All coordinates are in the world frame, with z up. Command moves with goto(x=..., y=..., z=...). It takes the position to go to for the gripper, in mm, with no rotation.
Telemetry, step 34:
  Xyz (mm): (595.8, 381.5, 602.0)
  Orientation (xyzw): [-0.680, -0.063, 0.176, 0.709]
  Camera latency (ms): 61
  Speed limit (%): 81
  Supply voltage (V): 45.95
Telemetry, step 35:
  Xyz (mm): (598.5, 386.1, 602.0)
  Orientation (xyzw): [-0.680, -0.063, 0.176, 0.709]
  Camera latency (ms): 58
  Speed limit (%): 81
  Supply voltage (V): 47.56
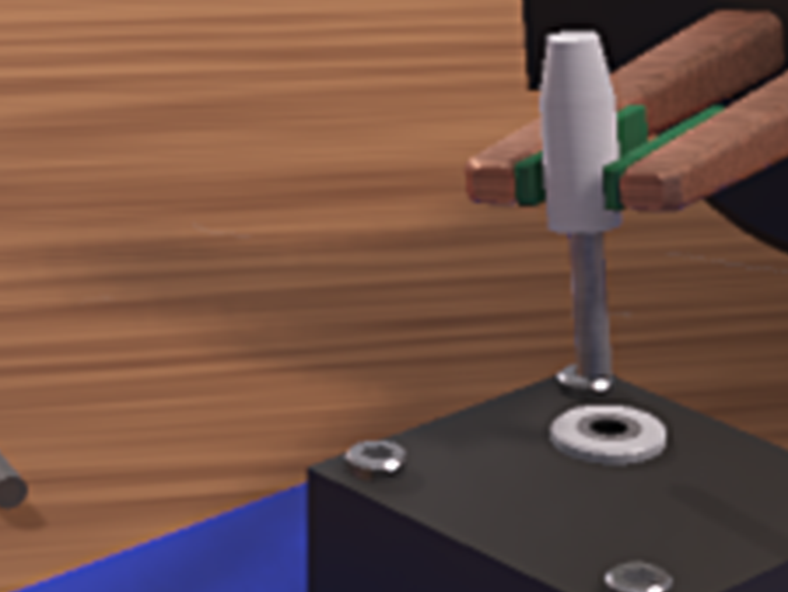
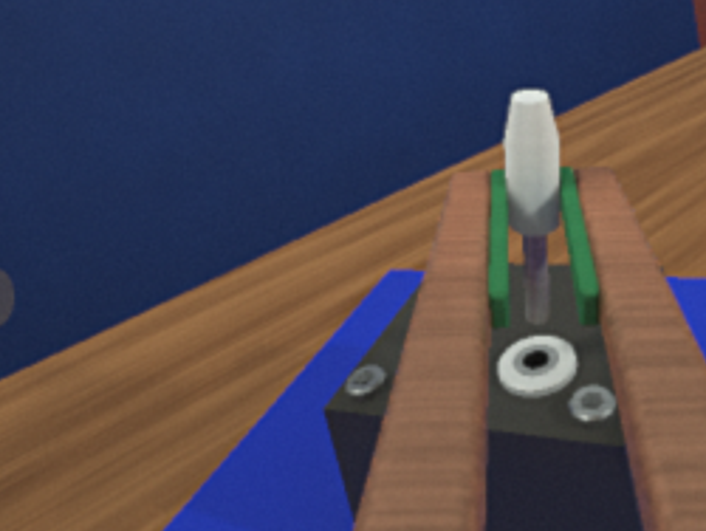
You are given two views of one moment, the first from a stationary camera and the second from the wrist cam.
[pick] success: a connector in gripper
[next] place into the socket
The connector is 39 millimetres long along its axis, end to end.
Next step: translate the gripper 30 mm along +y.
goto(x=598.5, y=416.1, z=602.0)

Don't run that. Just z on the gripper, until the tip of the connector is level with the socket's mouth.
goto(x=598.5, y=386.1, z=595.6)
